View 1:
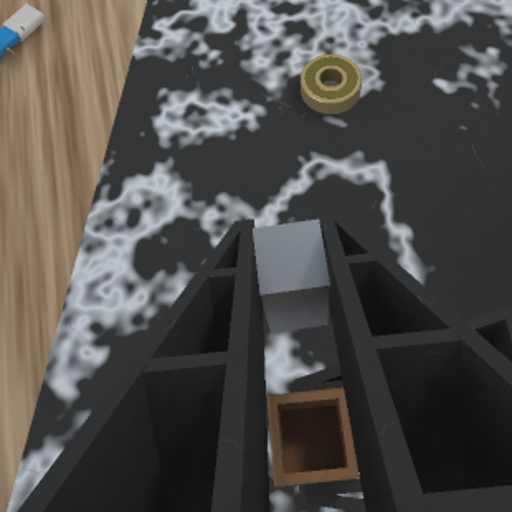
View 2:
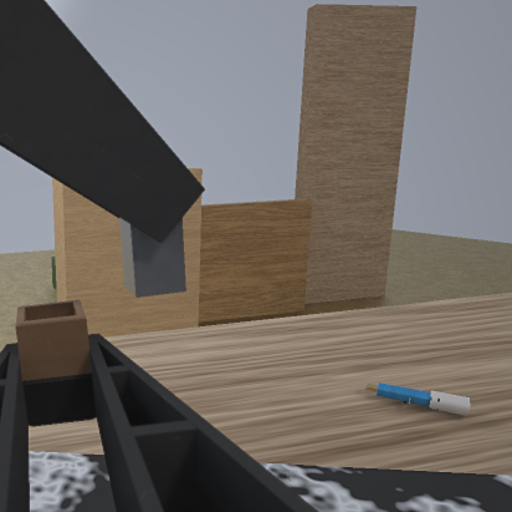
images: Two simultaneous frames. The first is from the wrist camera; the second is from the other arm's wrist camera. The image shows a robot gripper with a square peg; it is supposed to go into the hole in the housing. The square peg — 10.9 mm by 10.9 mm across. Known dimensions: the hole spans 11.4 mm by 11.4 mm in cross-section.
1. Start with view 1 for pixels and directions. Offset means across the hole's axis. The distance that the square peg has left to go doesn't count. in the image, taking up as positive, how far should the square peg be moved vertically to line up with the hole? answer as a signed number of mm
-24 mm

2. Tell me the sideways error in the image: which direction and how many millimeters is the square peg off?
Left, 2 mm

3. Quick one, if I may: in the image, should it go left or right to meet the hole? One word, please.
right
